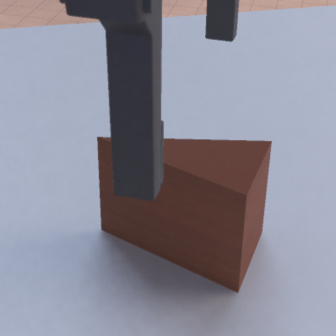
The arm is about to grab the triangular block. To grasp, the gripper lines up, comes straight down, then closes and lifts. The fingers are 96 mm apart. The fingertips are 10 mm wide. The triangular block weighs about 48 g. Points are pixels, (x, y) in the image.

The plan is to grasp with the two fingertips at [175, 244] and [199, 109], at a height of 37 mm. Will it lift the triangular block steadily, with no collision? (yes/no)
yes
